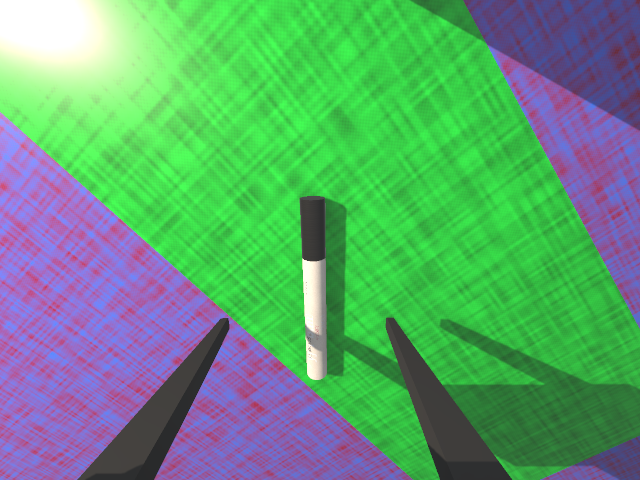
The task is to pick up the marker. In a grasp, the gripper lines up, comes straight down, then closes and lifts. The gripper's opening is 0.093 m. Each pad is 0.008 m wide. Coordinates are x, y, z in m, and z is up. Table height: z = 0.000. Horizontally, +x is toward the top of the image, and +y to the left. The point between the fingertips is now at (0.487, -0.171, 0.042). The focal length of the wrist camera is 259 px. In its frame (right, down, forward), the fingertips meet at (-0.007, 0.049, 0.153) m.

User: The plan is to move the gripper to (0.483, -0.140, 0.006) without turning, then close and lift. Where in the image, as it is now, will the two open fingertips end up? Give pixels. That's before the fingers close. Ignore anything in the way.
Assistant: (203, 295) and (330, 294)

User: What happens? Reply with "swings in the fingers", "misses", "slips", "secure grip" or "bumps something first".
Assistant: secure grip

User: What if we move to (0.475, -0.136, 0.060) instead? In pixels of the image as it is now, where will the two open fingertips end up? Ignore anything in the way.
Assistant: (156, 361) and (327, 361)

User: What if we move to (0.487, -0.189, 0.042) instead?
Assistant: (260, 322) and (417, 321)
